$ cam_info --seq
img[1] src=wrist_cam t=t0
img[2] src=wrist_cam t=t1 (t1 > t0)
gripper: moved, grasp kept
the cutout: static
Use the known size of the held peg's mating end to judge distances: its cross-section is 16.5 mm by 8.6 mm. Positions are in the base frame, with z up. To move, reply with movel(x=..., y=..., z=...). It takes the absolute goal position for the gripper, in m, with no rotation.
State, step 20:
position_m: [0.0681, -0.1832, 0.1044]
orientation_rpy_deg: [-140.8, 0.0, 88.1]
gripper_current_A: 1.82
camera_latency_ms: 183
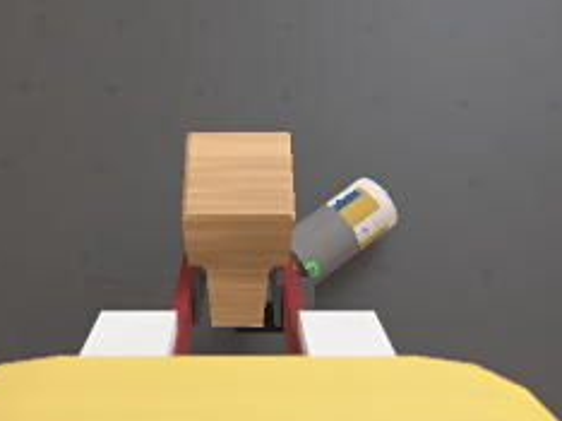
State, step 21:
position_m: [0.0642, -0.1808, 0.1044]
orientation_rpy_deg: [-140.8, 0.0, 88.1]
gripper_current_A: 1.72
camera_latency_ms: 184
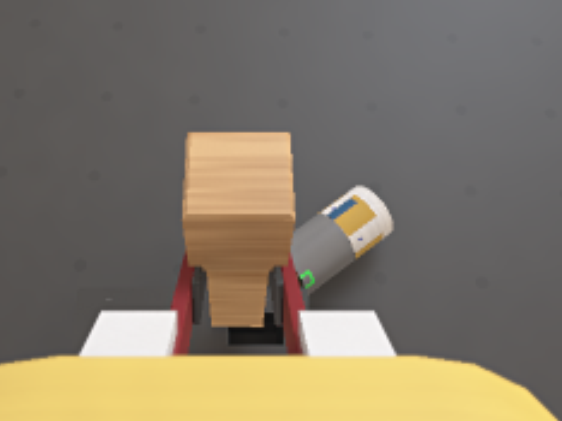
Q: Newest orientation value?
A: [-140.8, 0.0, 88.1]

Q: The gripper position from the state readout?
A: [0.0642, -0.1808, 0.1044]

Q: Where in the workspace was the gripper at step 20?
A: [0.0681, -0.1832, 0.1044]

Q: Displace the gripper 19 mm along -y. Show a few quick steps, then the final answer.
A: Now at [0.0642, -0.1808, 0.1044]
Move by [0.0000, -0.0190, 0.0000]
x: 0.0642 + 0.0000 = 0.0642
y: -0.1808 - 0.0190 = -0.1998
z: 0.1044 + 0.0000 = 0.1044
Answer: movel(x=0.0642, y=-0.1998, z=0.1044)
